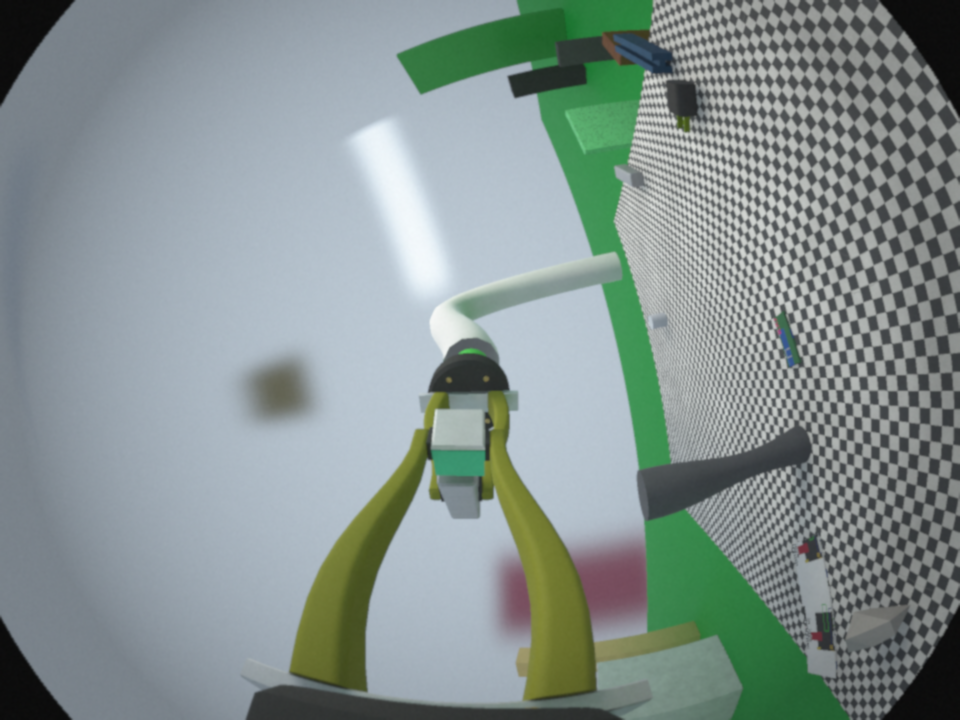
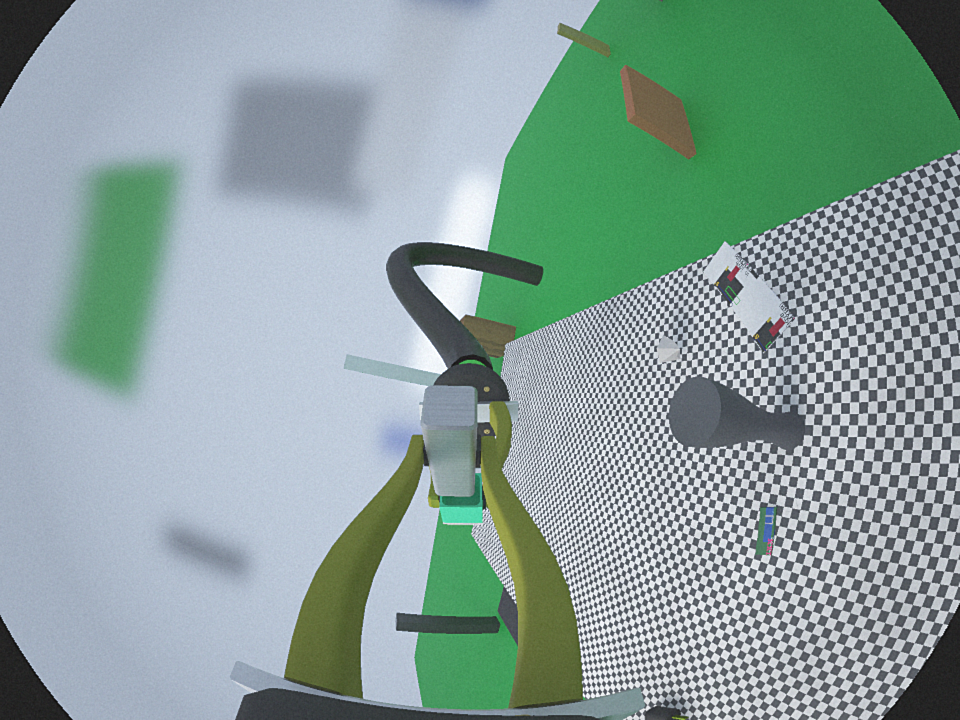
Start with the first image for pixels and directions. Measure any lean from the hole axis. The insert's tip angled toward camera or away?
toward
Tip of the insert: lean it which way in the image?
Right
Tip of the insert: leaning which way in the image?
Left
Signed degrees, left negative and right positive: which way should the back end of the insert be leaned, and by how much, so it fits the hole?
-3.4°
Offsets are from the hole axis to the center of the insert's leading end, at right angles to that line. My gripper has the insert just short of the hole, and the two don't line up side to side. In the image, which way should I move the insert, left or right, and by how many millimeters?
Right, 2.6 mm
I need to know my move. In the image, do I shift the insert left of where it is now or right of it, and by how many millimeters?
Right of it, 2.6 mm
